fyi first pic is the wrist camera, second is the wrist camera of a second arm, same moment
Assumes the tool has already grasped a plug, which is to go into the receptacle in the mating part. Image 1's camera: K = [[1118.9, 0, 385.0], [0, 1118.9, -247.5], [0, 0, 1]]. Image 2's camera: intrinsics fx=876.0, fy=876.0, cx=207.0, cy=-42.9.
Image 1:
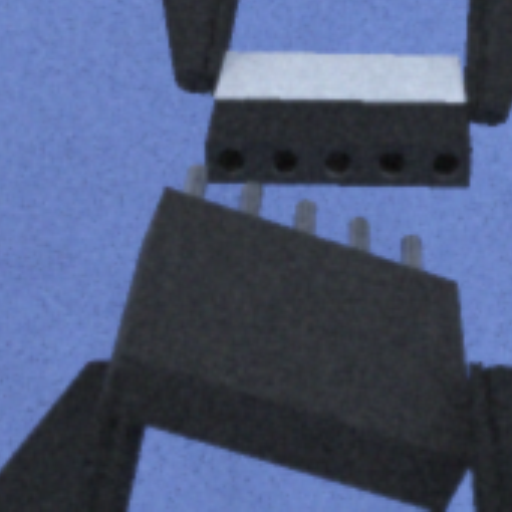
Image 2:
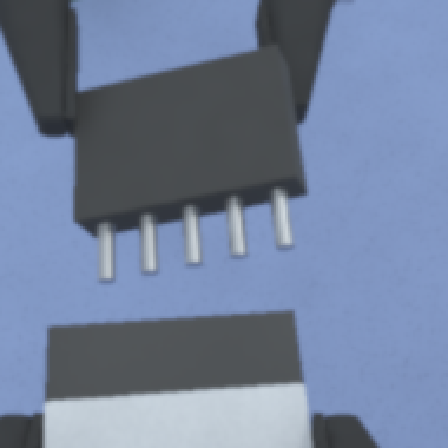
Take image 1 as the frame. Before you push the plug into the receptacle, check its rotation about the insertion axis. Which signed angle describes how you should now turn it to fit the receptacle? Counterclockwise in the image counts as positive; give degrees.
+21°

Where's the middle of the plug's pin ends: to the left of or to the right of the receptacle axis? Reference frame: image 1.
left

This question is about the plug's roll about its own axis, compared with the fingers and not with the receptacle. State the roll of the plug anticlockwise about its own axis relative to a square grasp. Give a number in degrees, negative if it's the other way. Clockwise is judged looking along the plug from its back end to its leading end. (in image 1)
-21

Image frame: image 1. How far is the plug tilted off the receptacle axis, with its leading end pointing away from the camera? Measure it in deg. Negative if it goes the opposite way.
0
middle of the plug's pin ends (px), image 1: (305, 208)
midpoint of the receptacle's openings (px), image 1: (338, 164)
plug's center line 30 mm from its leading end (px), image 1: (291, 387)
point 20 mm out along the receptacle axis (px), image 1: (334, 262)
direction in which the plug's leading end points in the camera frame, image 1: [-0.01, -0.30, 0.96]
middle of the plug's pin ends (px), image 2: (194, 264)
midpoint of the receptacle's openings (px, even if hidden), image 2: (171, 324)
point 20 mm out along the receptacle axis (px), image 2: (165, 207)
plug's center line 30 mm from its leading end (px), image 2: (183, 107)
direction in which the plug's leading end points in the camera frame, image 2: [0.08, 0.78, -0.62]
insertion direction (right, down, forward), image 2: [0.08, 0.78, -0.62]
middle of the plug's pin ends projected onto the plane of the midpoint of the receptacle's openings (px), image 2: (198, 323)
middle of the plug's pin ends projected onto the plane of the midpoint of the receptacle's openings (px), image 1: (309, 164)
